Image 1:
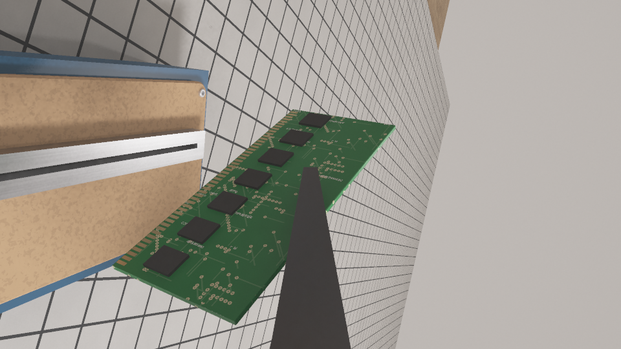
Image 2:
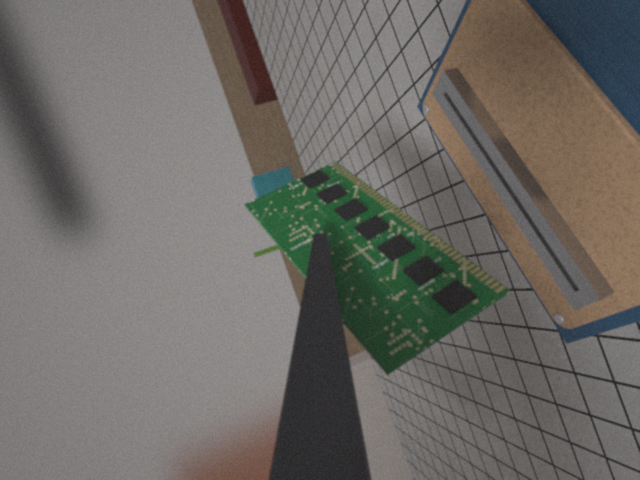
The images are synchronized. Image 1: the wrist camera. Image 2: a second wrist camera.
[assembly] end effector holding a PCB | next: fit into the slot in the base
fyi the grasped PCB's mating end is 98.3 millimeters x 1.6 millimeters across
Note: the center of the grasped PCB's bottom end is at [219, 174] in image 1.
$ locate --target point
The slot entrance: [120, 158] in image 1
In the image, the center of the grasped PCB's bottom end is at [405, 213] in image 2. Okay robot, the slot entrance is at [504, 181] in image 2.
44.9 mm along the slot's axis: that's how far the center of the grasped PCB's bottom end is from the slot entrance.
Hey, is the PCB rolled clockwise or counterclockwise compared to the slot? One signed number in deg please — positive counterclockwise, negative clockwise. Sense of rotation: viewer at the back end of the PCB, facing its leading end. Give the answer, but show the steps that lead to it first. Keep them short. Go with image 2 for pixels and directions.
Across its leading end, its midline runs from [339, 164] to [503, 286]
Matched to the slot, that would run from [340, 126] to [483, 317]
So it's rolled about 27° counterclockwise
Final answer: 27
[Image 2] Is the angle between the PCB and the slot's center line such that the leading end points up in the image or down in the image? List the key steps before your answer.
Leading end at [405, 213]
30 mm back along its center line: [340, 249]
If it were straight, that would be at [335, 238]
The difference has a component of 11.9 px down in the image
At about 2.75 px/mm, that's 11.9 / 2.75 = 4.3 mm
Its back end leans asin(4.3 / 30) = 8° that way, so its leading end points up in the image
Final answer: Up
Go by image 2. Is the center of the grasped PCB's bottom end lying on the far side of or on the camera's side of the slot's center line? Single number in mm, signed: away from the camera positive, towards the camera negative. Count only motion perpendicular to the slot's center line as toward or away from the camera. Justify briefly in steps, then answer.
Image 2: leading end at [405, 213], slot at [504, 181]
Image 1: leading end at [219, 174], slot at [120, 158]
Let g be the gap along the axis, d the offset away from image 2's camera, and s the offset downward in image 2
s ≈ -1.0 mm
In image 2 it looks 36.2 mm out along the axis: 0.77 g + 0.64 d = 36.2
In image 1 it looks -2.4 mm across the axis (down is positive): -1.0 d - 0.05 s = -2.4
Solving: g = 45.0 mm, d = 2.4 mm
Final answer: 2.4
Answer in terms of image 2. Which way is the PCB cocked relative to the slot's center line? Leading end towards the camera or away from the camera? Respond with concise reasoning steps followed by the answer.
If it were straight, the PCB would be seen about 63° from end-on
It's seen about 61° from end-on
Its back end leans 63 - 61 = 2° towards the camera, so its leading end points away from the camera
Final answer: Away
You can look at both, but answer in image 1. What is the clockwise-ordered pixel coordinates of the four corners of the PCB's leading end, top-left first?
[118, 259], [289, 112], [289, 115], [120, 263]
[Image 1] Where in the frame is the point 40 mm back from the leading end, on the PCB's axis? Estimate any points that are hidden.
[313, 199]
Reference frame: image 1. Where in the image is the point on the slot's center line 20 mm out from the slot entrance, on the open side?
[160, 167]
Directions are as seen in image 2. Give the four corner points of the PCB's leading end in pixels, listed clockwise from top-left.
[339, 163], [503, 284], [502, 287], [339, 166]
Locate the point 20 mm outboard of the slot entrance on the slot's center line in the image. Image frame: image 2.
[463, 196]
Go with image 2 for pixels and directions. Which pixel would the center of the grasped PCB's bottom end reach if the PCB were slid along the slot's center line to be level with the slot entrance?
[499, 181]
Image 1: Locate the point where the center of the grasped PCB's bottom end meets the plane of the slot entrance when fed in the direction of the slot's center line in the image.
[123, 152]
